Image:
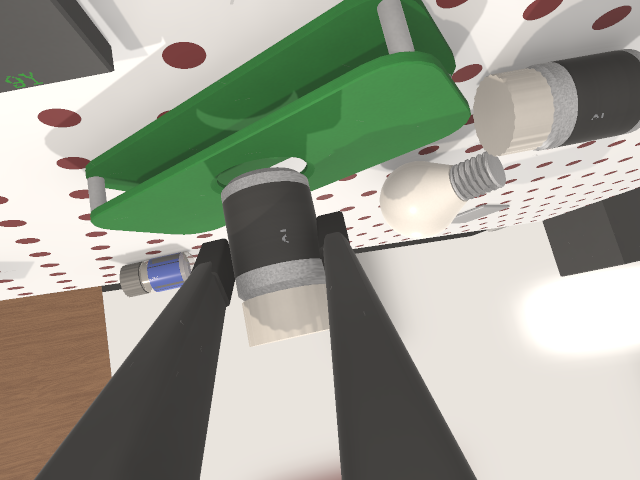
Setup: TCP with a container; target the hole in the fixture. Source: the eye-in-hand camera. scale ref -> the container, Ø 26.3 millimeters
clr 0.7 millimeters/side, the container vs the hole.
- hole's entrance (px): [263, 179]
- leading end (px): [263, 183]
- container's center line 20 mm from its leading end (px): [276, 246]
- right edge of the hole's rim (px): [308, 171]
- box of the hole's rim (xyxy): [217, 160, 308, 195]
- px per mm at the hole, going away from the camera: 1.1
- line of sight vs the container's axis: 69 degrees
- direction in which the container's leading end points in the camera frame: [-0.21, -0.95, 0.23]
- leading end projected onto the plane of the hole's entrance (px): [263, 178]

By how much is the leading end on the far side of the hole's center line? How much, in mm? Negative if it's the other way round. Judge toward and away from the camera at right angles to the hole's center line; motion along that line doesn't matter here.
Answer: 0

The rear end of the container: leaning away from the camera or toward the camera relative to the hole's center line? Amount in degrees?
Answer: toward, 2 degrees
